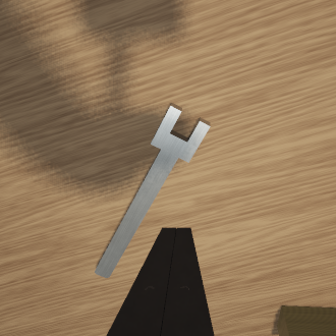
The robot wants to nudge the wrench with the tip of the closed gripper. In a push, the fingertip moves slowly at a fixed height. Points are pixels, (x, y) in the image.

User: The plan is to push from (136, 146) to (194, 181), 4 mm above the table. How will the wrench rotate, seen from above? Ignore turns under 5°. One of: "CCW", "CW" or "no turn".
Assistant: CW

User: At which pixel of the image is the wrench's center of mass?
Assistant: (145, 195)

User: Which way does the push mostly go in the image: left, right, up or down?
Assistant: right
